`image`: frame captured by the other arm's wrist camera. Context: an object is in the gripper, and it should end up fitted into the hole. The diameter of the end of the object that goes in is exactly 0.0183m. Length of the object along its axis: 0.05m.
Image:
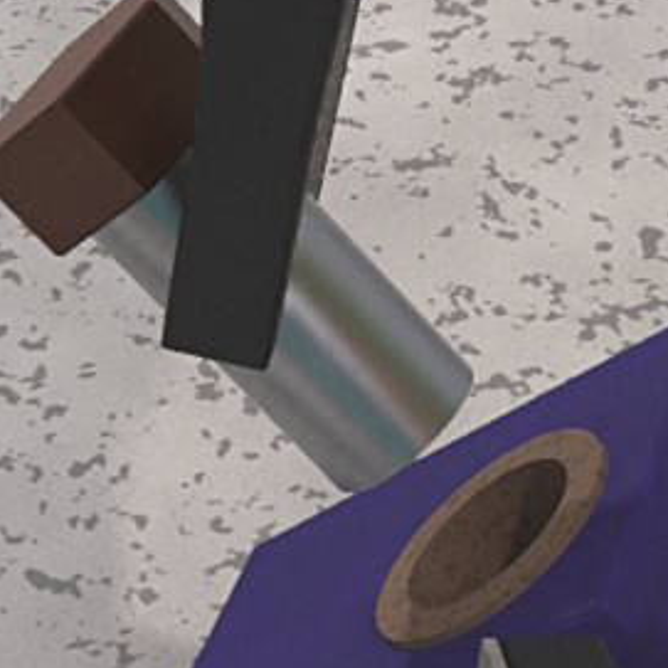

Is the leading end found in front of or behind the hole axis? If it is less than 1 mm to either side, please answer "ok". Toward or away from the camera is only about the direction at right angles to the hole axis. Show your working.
Leading end at (404, 427), hole at (485, 533)
Gap along the axis ≈ 13.2 mm
Pushed straight in, it lands at (487, 515)
Its miss has a component of 12.2 px away from the viewer
Scale that way ≈ 3.63 px/mm
Offset = 12.2 / 3.63 = 3.4 mm
Final answer: behind
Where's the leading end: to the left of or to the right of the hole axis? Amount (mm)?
1.4 mm right
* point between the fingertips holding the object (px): (241, 282)
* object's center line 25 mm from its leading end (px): (239, 255)
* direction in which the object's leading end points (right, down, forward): [0.69, 0.67, 0.28]
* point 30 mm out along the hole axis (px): (290, 329)
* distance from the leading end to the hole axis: 3.6 mm
